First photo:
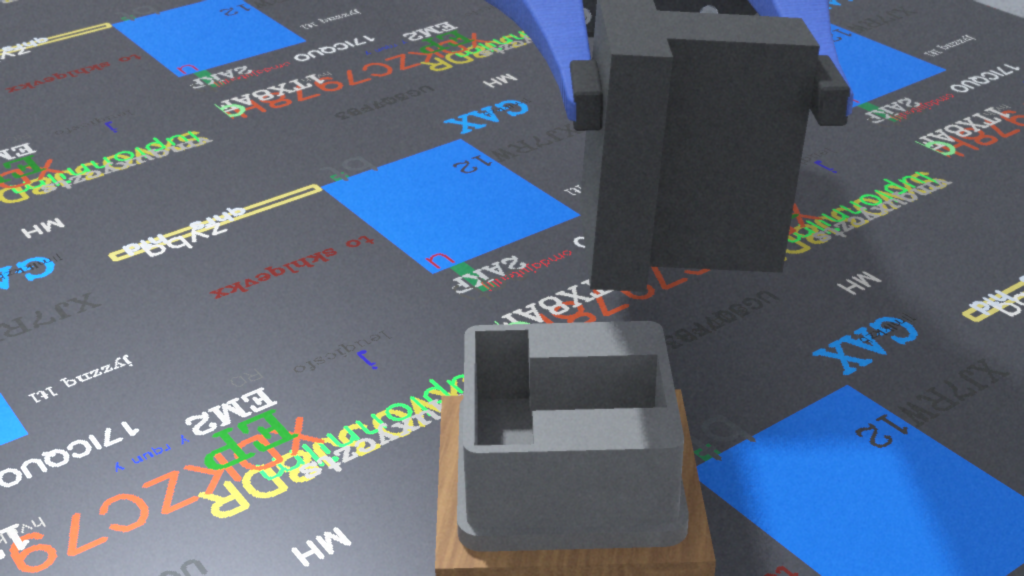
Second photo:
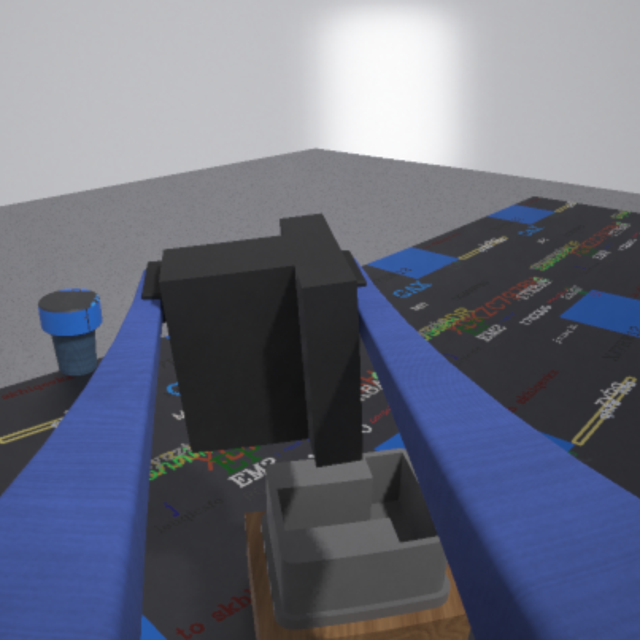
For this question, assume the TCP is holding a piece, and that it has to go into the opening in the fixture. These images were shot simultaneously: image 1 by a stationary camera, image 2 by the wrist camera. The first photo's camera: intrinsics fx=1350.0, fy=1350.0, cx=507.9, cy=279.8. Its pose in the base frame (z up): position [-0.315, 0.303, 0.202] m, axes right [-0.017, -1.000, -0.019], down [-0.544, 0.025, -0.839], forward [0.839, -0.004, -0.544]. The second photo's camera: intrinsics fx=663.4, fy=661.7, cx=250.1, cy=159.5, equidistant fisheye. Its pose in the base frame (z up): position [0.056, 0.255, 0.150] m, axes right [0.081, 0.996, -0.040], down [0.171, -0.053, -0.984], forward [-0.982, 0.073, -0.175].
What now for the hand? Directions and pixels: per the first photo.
Tilt the piece's rear end 4° left and 6° toward the camera, pivoting on its leading end. Move the piece 22.1 mm left and 5.0 mm toward the camera. Then guide it straight in.
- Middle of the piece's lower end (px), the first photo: (679, 248)
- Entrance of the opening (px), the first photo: (568, 382)
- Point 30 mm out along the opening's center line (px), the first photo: (569, 263)
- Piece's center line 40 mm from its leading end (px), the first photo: (703, 58)
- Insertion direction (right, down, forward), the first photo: [0.02, 0.84, 0.54]
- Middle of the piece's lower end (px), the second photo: (269, 422)
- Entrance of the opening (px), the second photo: (352, 500)
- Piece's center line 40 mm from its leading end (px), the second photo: (252, 279)
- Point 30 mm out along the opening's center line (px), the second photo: (356, 412)
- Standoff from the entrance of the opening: 31.2 mm
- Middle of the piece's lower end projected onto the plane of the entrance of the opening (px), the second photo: (272, 515)
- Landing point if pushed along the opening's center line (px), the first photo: (672, 372)
